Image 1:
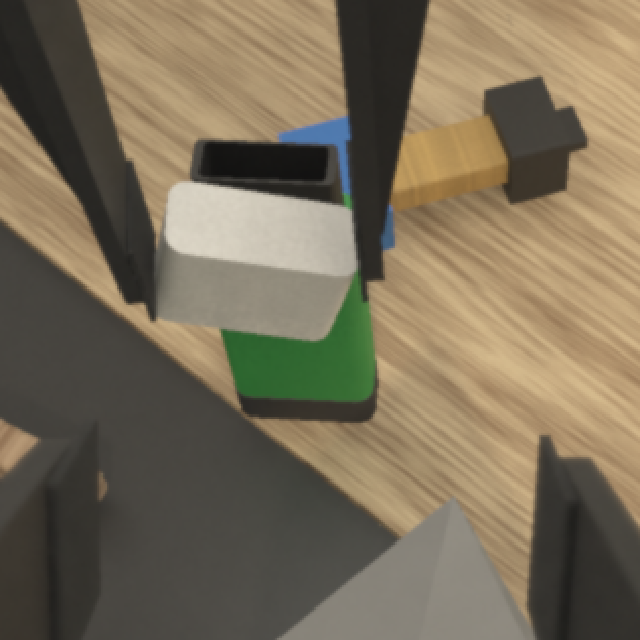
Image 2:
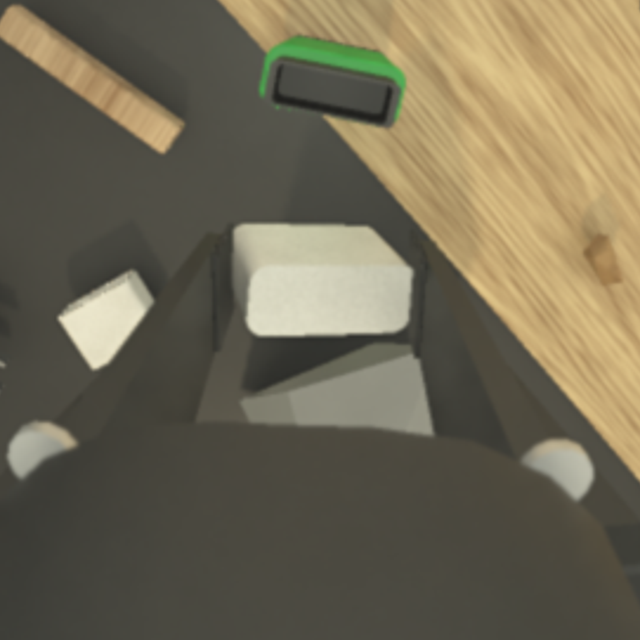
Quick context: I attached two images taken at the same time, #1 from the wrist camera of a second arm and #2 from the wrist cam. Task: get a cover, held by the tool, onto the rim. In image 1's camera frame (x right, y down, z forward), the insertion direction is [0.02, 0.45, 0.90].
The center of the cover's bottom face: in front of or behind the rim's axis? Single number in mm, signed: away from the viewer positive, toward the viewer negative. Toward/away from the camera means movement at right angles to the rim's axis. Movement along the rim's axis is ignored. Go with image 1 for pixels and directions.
-31.3
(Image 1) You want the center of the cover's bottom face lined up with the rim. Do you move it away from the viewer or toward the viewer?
away
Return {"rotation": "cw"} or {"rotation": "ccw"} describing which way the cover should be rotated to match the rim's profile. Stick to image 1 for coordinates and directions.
{"rotation": "cw"}
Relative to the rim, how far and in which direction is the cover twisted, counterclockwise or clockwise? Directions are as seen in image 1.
It's twisted 5° counterclockwise.
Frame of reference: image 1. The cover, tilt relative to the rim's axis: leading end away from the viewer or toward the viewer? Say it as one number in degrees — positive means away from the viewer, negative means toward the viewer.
6
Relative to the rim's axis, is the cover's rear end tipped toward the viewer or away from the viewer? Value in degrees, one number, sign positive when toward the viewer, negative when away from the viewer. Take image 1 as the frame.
6
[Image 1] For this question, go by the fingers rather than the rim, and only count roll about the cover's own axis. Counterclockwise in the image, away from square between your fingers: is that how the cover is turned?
No
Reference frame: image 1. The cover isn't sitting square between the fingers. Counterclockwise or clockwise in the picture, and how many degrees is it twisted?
Clockwise, 5°
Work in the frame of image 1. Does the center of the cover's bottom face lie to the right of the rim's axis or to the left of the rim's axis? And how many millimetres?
8.9 mm left
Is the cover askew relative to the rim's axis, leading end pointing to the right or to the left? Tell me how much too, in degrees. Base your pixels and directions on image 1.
17 degrees left
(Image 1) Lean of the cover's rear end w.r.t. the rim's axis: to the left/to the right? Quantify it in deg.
17 degrees right
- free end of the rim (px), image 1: (264, 161)
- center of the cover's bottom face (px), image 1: (242, 298)
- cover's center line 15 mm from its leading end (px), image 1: (257, 251)
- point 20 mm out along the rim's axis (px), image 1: (249, 87)
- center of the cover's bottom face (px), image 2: (303, 255)
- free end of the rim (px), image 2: (332, 94)
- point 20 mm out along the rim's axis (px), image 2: (331, 106)
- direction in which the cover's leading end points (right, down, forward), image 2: [-0.35, -0.36, 0.87]
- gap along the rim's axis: 4.8 mm
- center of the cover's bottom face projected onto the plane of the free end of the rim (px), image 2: (304, 248)
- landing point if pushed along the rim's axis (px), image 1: (245, 313)
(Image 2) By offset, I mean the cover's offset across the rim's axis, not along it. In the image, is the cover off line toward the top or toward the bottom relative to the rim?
Toward the bottom
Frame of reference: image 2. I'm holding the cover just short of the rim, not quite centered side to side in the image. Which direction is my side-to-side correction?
Rightward.
